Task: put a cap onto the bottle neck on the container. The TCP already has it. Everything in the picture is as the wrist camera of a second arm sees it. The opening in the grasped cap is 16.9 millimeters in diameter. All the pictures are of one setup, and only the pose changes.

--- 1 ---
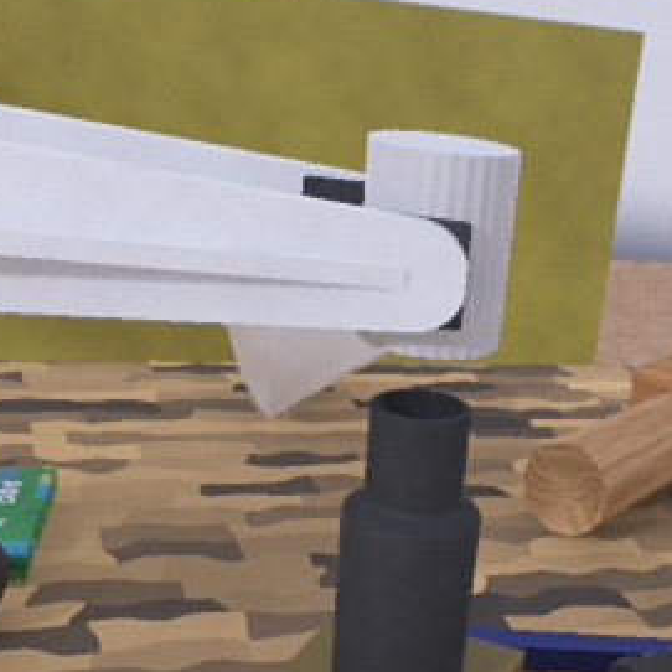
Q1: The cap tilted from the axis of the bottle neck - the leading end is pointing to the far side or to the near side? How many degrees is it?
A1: 0°
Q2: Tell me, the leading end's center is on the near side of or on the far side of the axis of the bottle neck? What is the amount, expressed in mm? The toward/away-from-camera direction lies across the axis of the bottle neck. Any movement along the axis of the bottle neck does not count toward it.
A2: 0.0 mm
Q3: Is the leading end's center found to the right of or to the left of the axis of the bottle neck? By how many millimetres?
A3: 0.0 mm
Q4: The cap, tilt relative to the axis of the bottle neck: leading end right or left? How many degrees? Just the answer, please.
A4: 0°
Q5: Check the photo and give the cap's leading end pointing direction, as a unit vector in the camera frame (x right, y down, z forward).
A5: [-0.12, 0.90, 0.41]

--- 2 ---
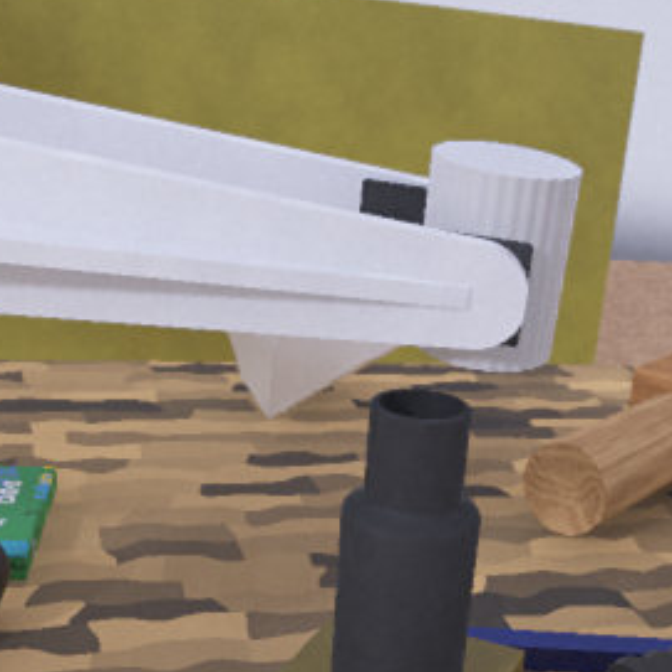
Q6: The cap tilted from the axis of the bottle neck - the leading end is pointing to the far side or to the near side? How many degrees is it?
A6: far side, 4°
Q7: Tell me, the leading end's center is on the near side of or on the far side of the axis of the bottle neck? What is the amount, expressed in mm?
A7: far side, 3.7 mm
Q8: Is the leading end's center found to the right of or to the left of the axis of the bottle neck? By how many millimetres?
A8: right, 8.2 mm
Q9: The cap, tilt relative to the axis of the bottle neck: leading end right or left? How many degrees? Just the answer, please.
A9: left, 2°
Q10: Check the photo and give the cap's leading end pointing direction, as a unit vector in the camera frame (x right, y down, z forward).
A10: [-0.15, 0.87, 0.48]
